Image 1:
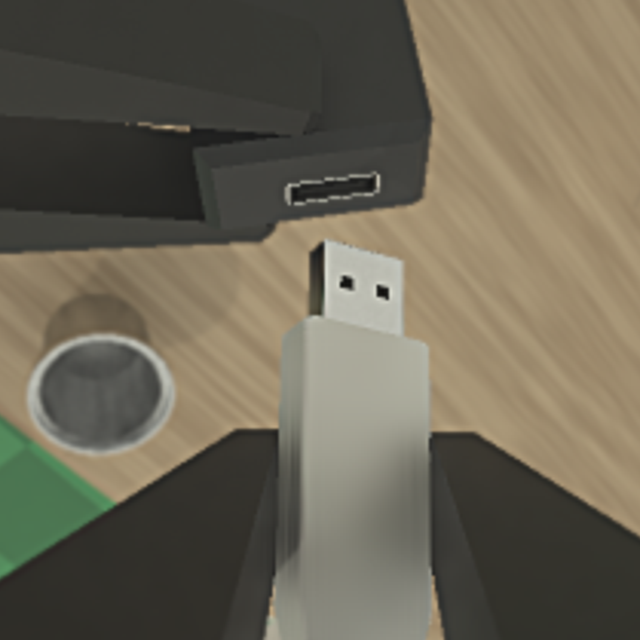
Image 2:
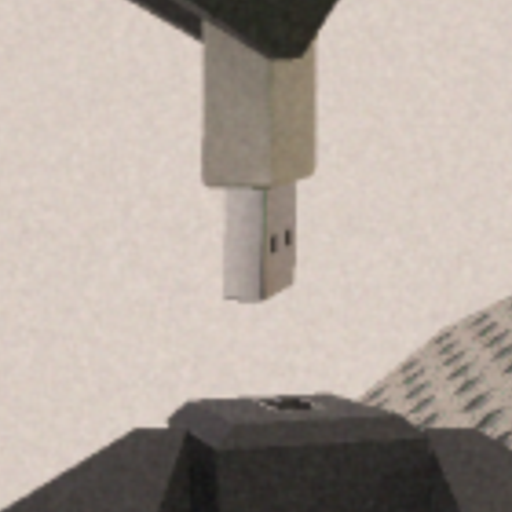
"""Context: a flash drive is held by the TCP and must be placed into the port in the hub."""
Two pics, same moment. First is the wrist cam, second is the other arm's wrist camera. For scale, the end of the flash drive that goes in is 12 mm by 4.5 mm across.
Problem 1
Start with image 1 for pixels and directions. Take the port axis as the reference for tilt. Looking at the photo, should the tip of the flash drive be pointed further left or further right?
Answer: It should be pointed further left.
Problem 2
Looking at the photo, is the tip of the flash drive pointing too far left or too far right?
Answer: It's pointing too far right.
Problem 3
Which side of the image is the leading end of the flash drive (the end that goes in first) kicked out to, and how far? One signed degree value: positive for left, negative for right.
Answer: -9°
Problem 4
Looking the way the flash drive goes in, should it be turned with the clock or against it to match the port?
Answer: Against it
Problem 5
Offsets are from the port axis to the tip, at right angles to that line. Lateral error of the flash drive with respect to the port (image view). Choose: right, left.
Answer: Right
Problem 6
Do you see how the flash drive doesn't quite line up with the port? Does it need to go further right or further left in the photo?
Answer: It needs to go further left.
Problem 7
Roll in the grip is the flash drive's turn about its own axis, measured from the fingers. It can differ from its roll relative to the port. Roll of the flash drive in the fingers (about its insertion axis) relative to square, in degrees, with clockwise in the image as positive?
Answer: 29°
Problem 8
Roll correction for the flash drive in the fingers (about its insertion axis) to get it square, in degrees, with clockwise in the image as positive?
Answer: -29°
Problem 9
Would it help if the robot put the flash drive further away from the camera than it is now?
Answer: Yes
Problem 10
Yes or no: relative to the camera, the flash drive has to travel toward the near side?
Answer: No
